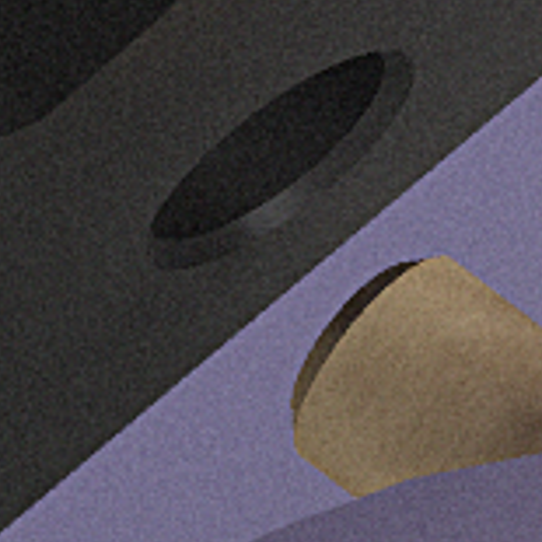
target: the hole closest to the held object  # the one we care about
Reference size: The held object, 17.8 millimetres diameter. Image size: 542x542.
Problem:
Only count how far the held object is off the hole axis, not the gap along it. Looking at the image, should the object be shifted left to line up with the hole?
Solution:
No

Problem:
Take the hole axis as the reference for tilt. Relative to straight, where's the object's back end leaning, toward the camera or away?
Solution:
It's leaning toward the camera.

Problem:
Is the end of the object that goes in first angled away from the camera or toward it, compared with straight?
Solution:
away

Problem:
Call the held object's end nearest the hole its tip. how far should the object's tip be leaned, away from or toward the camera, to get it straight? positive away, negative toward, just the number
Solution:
-6.4°

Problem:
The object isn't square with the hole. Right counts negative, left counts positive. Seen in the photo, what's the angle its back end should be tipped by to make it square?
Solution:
13.2°

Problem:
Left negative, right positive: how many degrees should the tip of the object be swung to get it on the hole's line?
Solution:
13.2°
